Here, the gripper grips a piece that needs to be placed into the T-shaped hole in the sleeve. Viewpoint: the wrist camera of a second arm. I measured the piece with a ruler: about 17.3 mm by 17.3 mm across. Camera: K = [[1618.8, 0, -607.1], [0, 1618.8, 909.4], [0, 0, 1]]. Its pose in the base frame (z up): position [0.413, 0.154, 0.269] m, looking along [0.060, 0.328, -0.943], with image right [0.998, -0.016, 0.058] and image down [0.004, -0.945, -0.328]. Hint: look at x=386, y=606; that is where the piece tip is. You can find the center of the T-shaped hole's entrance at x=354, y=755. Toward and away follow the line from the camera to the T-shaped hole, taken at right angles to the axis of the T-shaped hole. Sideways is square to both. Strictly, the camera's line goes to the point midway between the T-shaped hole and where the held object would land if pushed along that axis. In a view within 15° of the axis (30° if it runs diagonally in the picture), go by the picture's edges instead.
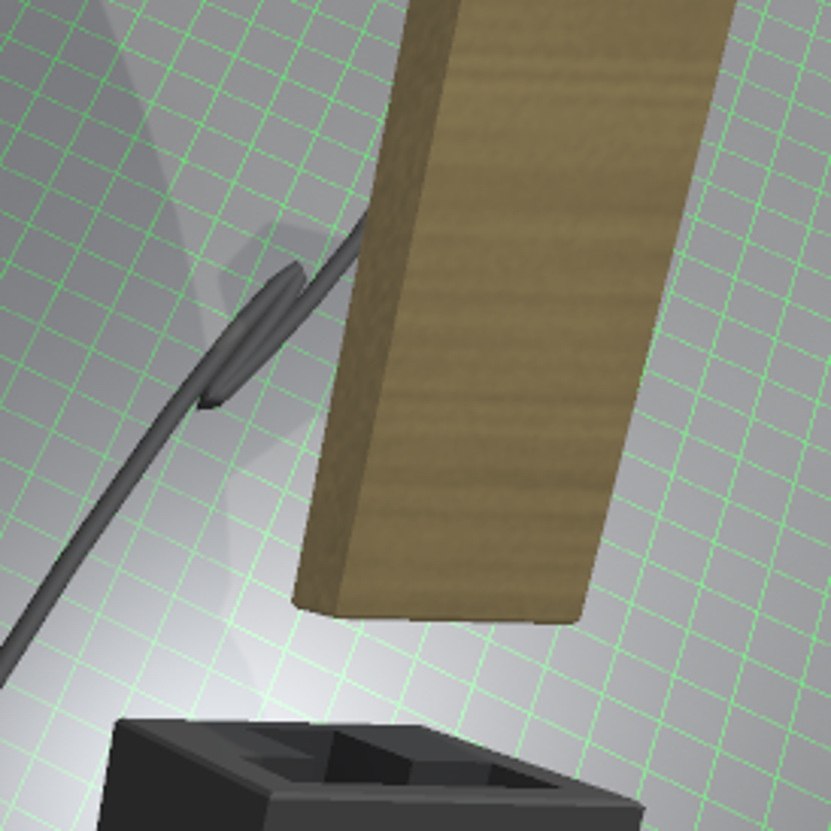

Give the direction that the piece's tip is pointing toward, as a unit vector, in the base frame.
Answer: [0.00, -0.79, -0.61]

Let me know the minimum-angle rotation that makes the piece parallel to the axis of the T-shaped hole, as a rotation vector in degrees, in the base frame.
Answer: [0, 0, 0]

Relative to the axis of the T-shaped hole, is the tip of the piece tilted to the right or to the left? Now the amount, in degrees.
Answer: 0°

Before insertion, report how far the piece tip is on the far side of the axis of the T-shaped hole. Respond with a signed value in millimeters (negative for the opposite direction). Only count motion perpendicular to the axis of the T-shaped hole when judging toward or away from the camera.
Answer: 0.0

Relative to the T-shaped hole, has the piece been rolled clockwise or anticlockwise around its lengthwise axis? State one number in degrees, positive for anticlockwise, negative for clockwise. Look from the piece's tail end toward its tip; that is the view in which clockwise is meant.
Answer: 0

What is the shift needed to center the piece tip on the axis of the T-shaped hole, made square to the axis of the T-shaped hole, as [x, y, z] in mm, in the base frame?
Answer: [0.0, 0.0, 0.0]
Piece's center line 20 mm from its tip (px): x=446, y=326
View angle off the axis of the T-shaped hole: 80°
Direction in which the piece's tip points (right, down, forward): [-0.02, 0.95, 0.32]
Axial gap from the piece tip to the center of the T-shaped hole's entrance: 11.6 mm
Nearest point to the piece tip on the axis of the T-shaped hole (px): x=386, y=606
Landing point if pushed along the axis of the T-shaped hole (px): x=354, y=755
